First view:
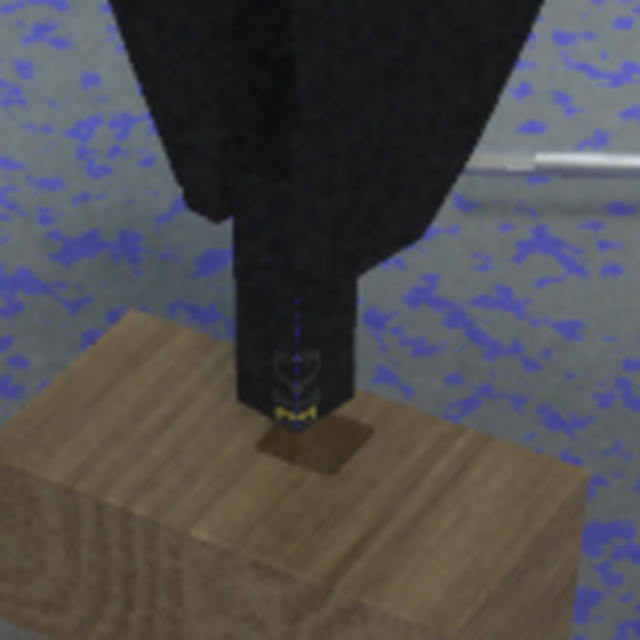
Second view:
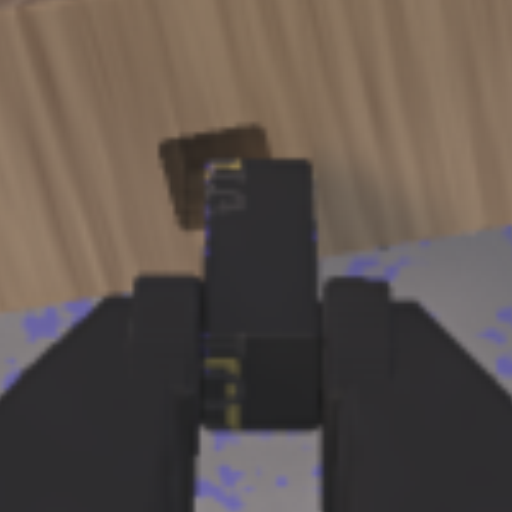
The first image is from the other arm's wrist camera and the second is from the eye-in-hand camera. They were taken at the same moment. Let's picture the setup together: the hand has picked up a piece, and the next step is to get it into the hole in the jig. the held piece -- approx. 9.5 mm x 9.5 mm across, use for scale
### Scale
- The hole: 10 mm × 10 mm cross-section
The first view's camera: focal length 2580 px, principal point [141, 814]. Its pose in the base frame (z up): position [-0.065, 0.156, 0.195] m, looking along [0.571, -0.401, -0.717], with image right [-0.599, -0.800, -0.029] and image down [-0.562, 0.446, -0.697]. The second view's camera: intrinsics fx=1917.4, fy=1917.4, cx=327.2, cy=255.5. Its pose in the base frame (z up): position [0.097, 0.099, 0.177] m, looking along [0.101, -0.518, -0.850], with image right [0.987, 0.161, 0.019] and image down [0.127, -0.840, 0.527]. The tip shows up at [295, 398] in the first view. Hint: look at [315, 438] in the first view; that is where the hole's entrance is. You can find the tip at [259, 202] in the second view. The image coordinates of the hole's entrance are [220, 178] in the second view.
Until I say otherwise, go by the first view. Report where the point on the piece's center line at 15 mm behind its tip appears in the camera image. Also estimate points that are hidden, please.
[295, 279]
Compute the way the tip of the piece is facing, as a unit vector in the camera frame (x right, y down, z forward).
[0.04, 0.70, 0.71]
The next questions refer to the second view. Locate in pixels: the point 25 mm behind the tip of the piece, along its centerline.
[261, 359]
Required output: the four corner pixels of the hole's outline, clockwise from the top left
[155, 141], [263, 121], [285, 215], [180, 233]
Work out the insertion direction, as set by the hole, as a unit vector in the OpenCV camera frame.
[-0.02, -0.53, 0.85]
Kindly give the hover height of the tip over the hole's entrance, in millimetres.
3.2 mm
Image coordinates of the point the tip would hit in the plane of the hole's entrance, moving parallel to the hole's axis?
[259, 185]
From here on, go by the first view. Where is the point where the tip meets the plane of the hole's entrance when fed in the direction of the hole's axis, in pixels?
[295, 422]
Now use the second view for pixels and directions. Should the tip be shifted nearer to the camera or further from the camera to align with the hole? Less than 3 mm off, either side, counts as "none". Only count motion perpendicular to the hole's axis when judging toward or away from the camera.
none
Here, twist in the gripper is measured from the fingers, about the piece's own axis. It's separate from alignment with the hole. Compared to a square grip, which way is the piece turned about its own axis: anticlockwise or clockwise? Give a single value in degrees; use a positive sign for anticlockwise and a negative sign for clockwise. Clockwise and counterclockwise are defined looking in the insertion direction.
0
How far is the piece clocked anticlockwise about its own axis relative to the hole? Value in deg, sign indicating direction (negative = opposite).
-13
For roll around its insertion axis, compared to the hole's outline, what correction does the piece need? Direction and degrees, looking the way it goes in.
Counterclockwise 13°
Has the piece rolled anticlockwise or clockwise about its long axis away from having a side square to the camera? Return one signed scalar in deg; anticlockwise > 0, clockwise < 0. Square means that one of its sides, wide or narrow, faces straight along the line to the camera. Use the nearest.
-1
